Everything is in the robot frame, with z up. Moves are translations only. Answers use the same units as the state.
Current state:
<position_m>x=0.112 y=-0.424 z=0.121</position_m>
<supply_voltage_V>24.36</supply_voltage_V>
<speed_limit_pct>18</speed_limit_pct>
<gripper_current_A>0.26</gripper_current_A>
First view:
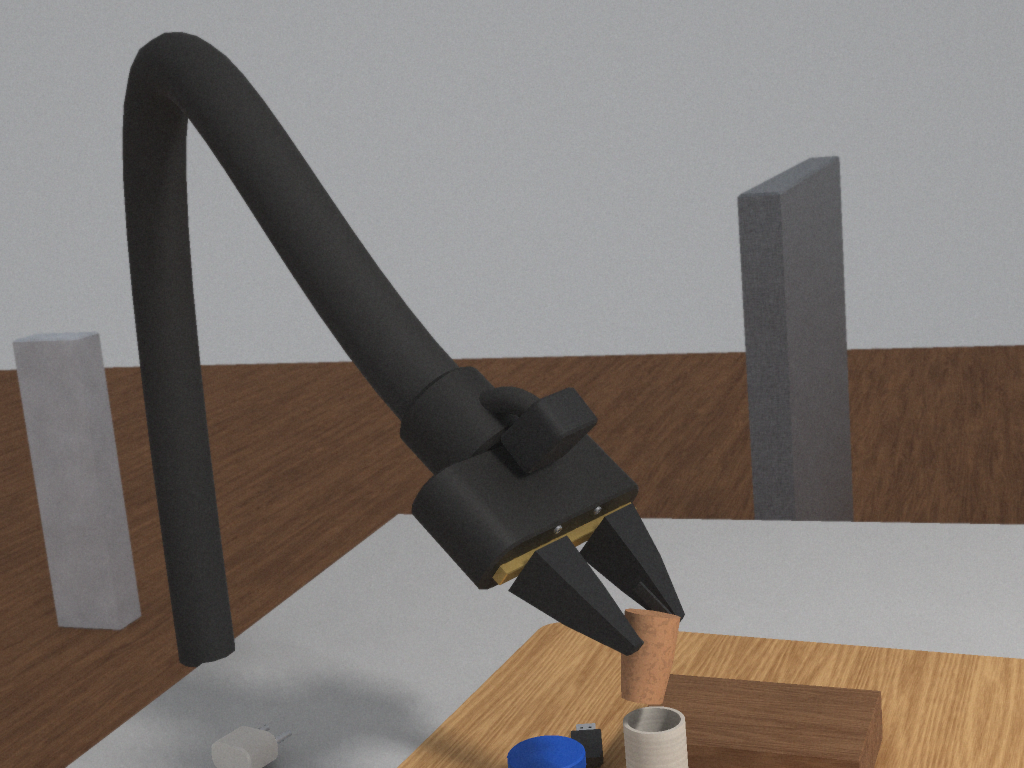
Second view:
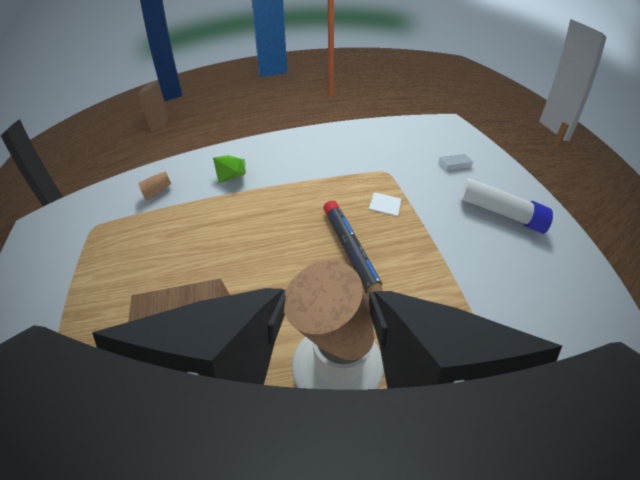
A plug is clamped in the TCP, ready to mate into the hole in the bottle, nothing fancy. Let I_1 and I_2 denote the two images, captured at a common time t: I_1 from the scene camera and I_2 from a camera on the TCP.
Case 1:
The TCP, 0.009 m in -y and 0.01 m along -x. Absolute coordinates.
x=0.102 y=-0.433 z=0.121
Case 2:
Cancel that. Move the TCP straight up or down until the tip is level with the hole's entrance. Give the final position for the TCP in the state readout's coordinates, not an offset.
x=0.112 y=-0.424 z=0.110
